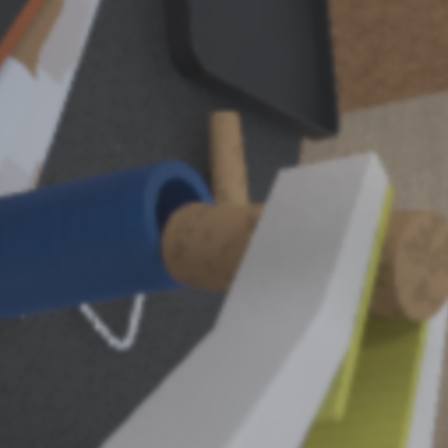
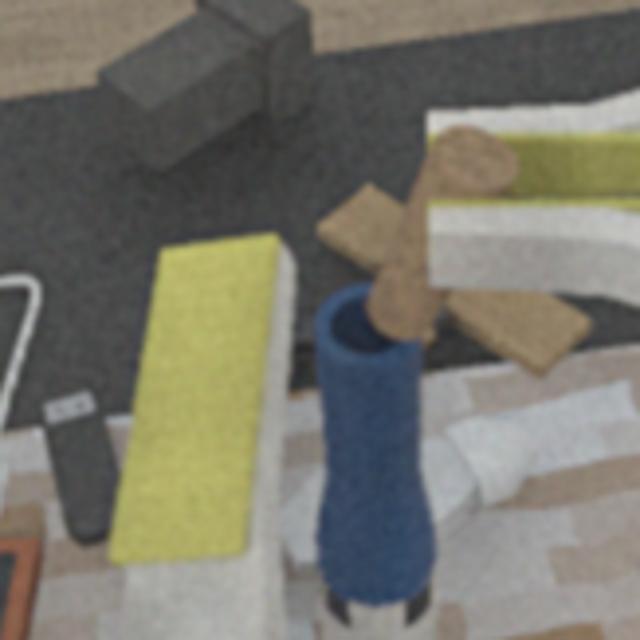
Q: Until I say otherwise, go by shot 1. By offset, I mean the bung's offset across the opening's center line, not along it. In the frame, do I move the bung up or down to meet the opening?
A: up
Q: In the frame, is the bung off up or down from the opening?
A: down
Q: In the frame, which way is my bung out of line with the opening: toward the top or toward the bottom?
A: bottom
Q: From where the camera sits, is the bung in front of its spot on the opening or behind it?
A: in front
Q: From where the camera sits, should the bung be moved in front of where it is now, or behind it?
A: behind
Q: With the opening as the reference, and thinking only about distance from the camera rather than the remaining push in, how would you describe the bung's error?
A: Closer to the camera than the target
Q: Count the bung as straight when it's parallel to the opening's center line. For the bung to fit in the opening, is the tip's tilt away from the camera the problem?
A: Yes
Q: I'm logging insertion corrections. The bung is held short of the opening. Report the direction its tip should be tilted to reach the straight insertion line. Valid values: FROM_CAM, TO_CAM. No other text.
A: TO_CAM
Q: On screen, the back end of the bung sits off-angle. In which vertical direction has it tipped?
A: Down
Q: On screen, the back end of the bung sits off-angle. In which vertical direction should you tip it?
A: Up
